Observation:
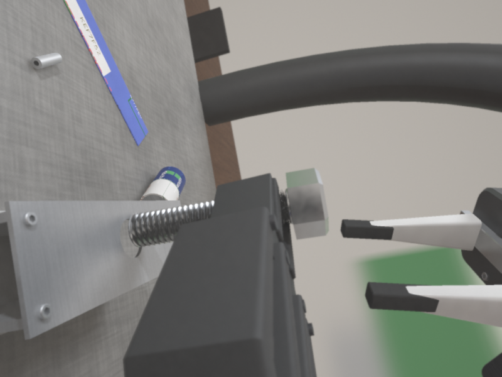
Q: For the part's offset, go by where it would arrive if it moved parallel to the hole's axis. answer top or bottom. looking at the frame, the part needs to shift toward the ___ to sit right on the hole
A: bottom
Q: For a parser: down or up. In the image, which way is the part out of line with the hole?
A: up
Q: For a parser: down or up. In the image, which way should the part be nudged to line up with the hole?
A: down
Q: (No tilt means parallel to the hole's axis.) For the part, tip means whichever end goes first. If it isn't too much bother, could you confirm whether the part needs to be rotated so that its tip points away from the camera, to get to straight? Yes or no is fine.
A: Yes
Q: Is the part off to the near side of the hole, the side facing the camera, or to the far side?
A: far
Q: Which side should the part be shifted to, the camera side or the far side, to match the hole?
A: The camera side, 4 mm.
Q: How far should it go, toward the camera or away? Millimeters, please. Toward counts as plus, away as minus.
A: +4 mm
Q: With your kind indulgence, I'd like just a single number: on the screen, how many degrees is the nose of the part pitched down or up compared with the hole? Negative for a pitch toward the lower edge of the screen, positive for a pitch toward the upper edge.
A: +3°
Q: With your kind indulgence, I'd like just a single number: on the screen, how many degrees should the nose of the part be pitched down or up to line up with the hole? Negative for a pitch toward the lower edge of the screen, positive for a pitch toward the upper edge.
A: -3°
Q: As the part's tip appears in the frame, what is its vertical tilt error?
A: Tip tilted up
